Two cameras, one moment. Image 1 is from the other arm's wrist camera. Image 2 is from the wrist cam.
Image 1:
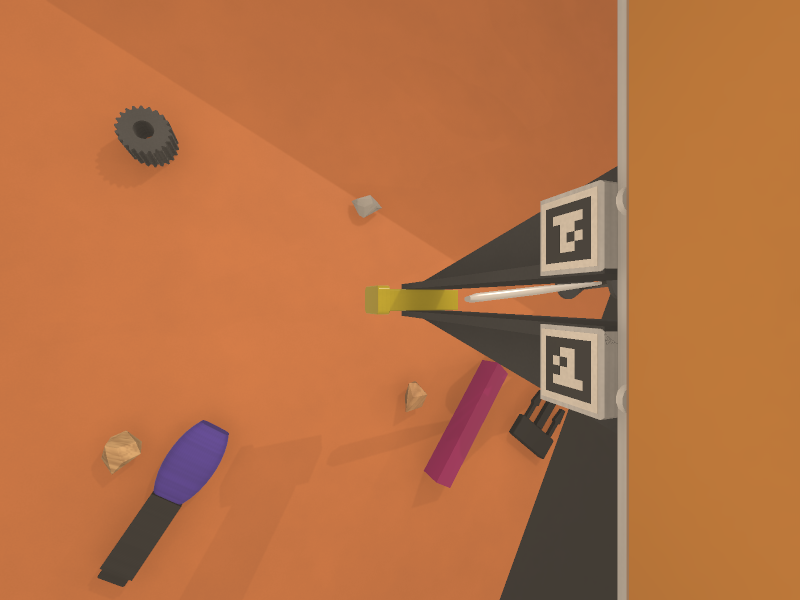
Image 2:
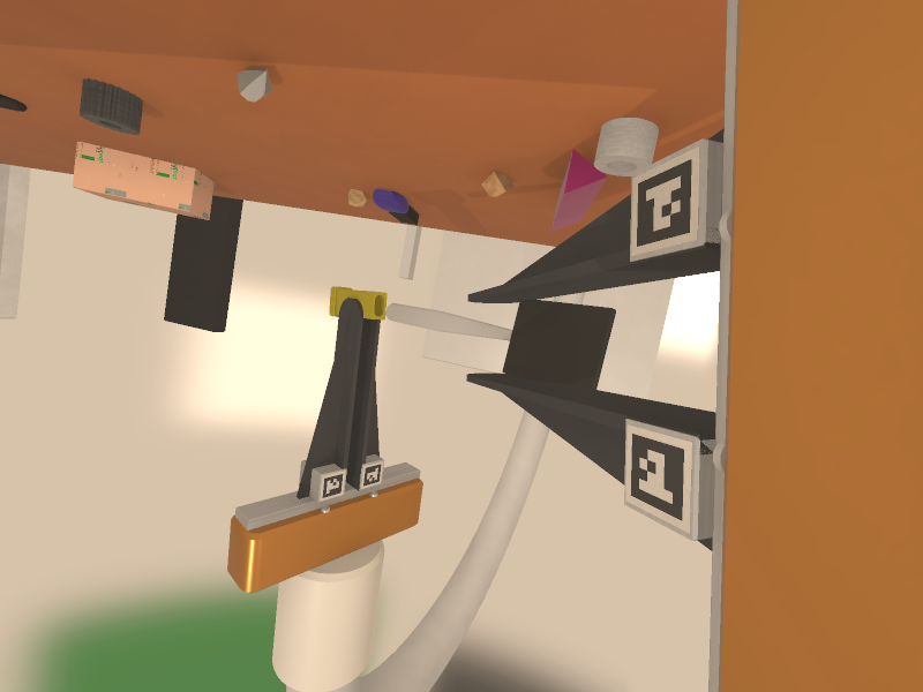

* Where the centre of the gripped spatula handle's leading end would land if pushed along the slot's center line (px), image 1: (452, 298)
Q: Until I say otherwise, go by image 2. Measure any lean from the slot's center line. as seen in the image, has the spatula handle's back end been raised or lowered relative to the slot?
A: it's been lowered.
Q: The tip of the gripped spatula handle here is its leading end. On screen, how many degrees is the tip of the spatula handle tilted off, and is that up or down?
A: 3°, up
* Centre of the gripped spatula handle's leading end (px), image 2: (388, 310)
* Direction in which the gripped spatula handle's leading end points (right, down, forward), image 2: [-0.66, -0.17, 0.73]
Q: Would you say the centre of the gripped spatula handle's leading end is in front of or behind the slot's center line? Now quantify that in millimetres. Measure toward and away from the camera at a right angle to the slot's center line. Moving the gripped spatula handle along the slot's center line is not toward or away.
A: 0.6 mm in front
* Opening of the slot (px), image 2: (379, 305)
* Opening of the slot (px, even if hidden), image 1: (449, 299)
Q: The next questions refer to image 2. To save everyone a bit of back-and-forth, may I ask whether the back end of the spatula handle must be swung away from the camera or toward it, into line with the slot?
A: Away
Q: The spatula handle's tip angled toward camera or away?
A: away
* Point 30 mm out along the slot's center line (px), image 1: (497, 299)
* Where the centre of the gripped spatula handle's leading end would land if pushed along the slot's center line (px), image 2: (378, 309)
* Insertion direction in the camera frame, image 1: [-0.91, 0.00, -0.40]
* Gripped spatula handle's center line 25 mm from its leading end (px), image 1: (507, 294)
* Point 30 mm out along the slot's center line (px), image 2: (414, 309)
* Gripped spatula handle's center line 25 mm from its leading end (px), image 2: (414, 316)
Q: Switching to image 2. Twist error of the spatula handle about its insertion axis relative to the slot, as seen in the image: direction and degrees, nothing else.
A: clockwise 10°
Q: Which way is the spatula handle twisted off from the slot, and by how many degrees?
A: Clockwise, 10°
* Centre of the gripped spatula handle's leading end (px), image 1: (467, 298)
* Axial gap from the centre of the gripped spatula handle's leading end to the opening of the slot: 9.1 mm
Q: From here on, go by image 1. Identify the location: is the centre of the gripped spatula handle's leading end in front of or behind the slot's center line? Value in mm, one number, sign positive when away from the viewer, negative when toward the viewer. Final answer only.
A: -2.3
